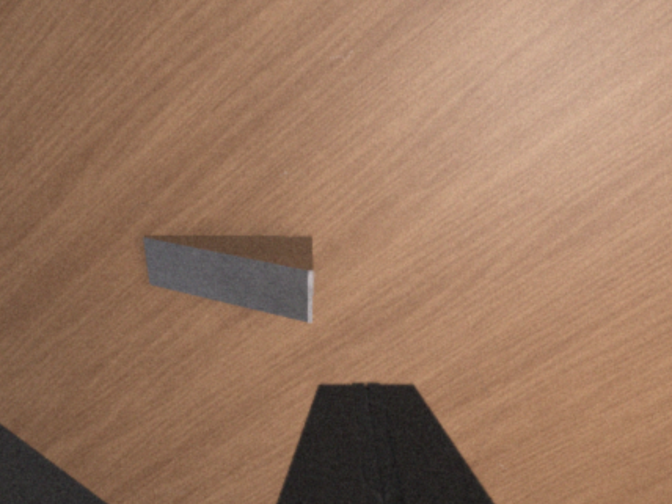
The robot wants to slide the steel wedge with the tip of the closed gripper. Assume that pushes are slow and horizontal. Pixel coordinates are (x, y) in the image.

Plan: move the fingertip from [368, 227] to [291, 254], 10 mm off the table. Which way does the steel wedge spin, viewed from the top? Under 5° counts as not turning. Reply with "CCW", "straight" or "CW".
straight

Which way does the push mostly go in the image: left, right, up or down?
left
